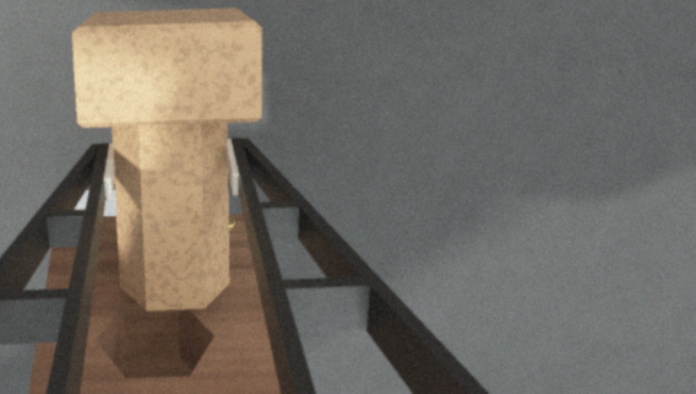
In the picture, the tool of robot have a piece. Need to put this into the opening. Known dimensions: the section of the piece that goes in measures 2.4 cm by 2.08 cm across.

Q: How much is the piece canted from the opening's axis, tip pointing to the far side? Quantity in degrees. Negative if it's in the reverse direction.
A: -11

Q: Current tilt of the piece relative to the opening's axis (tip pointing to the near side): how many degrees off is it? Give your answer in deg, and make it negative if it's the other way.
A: +11

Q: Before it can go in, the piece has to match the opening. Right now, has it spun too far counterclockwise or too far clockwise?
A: clockwise

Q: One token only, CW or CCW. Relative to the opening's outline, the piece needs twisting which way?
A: CCW

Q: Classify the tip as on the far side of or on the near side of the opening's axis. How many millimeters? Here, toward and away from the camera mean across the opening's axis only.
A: Far side, 13 mm

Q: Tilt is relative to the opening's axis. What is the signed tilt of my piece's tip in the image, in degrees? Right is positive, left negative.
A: 3°

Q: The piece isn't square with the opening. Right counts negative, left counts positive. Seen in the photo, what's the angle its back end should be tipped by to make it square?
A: -3°

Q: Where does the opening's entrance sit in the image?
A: (155, 337)

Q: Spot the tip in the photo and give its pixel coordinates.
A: (174, 288)

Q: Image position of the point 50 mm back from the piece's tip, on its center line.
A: (167, 61)

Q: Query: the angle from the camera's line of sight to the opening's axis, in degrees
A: 48°

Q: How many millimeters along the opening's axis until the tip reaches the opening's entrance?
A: 2 mm

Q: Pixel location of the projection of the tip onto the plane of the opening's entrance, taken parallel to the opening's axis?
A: (174, 296)
